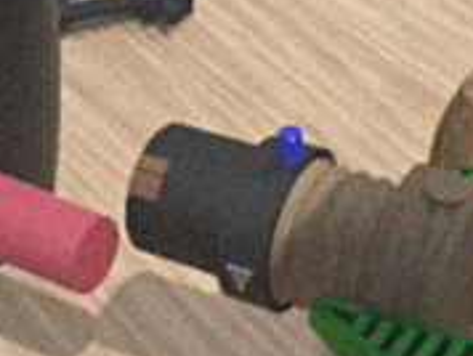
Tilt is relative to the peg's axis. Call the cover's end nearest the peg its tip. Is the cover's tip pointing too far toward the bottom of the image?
Yes
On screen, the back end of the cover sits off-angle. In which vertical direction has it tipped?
Up
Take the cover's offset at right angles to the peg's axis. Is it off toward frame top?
Yes
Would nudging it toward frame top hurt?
Yes
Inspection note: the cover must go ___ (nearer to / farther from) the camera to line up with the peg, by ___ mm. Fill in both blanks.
Farther from, 5 mm
